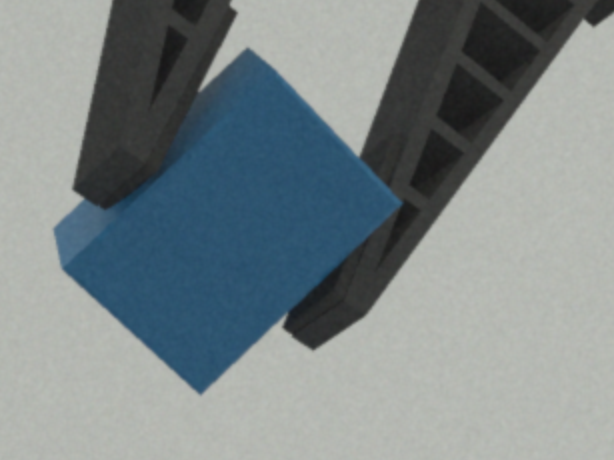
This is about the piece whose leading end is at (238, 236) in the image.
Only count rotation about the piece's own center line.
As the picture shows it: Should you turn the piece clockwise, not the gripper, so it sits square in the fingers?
No
